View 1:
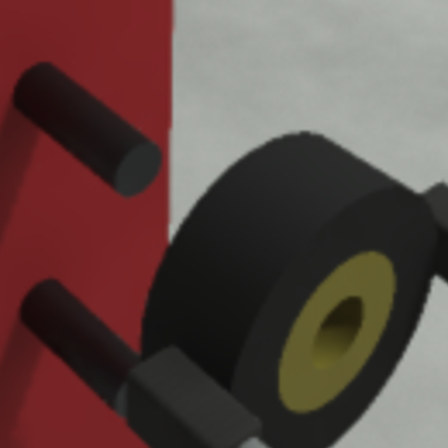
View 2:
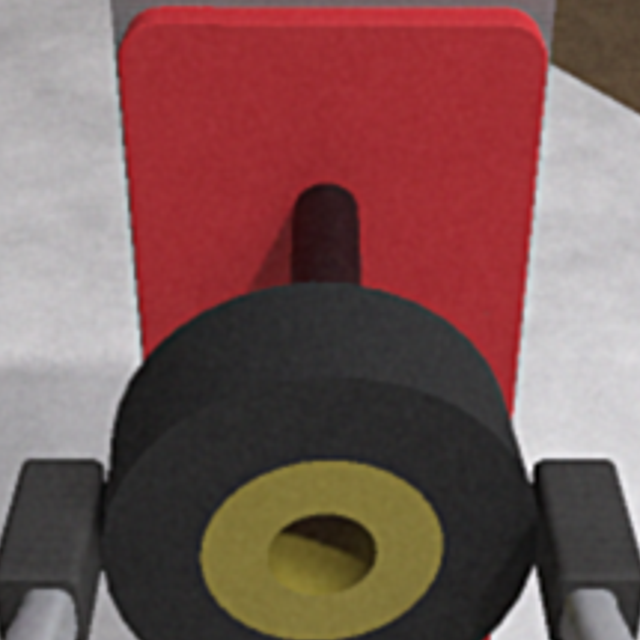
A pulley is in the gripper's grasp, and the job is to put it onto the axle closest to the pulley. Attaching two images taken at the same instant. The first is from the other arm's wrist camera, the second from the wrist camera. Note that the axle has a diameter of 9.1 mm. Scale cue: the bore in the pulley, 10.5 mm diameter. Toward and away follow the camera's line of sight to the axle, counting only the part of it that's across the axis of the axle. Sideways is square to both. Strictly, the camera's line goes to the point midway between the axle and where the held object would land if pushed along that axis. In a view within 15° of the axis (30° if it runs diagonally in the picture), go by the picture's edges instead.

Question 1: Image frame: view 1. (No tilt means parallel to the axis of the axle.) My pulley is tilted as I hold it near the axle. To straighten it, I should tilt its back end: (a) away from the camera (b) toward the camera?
b
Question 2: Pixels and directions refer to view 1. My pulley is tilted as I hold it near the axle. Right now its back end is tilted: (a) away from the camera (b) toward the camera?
a
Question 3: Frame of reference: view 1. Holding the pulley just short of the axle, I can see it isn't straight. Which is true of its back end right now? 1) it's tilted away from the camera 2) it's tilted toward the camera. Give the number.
1
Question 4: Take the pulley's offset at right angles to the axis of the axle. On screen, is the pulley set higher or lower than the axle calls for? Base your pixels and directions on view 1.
lower
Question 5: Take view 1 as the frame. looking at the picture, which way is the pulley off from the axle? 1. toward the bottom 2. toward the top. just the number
1
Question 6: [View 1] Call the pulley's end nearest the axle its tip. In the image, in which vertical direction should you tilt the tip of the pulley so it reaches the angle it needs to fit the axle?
Up
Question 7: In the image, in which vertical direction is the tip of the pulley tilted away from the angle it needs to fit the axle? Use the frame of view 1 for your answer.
Down
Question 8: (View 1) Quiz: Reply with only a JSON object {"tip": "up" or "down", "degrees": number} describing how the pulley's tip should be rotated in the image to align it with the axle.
{"tip": "up", "degrees": 3}
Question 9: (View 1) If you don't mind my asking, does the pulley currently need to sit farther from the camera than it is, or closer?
farther
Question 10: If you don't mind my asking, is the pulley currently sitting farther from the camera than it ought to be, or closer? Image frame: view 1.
closer
